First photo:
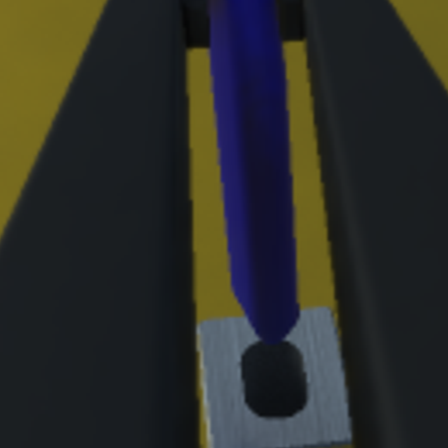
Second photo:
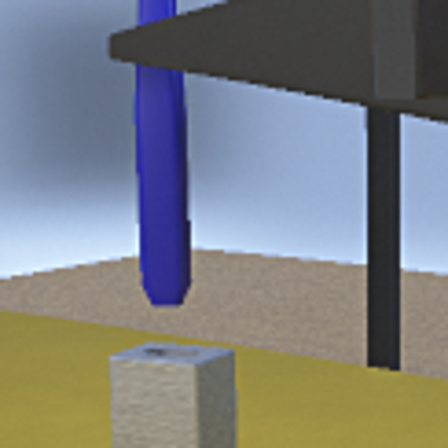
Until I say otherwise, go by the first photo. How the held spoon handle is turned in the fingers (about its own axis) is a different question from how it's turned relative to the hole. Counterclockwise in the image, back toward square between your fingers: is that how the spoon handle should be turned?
No

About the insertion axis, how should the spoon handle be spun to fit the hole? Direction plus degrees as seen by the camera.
CW 16°

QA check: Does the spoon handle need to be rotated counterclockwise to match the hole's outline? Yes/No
No
